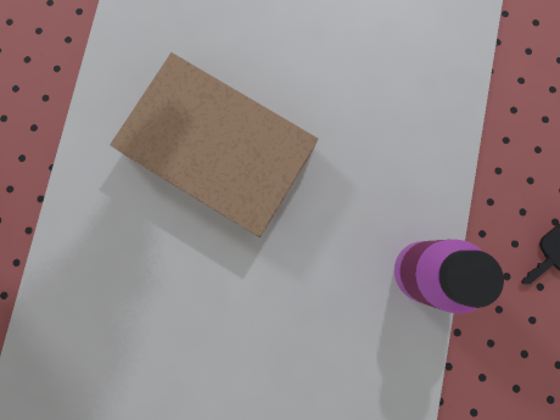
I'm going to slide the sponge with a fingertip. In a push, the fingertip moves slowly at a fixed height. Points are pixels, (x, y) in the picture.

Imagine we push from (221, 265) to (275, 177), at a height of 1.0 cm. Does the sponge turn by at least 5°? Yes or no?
Yes
